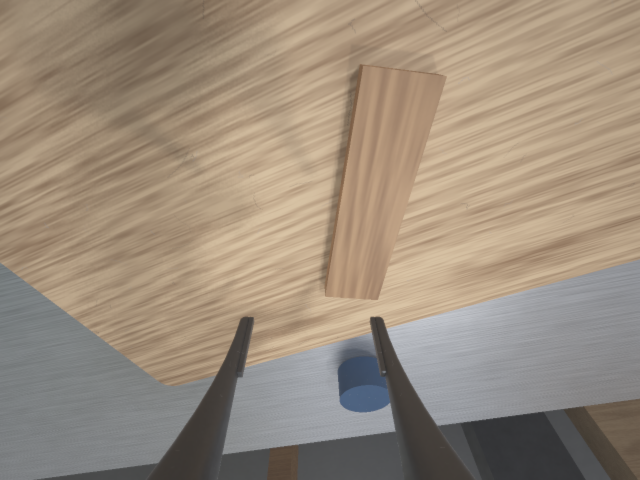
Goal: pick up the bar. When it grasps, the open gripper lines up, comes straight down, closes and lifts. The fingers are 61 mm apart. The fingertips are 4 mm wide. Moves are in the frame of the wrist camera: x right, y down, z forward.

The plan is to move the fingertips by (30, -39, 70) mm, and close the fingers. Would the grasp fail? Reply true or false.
false

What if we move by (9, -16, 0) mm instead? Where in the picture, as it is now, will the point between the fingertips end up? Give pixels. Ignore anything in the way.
(329, 287)

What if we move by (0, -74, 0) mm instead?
(312, 178)

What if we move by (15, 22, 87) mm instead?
(333, 316)

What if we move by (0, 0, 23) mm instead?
(313, 308)

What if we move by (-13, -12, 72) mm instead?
(297, 278)

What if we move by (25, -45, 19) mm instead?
(354, 234)

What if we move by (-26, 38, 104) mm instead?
(285, 329)

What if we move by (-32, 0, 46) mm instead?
(267, 300)
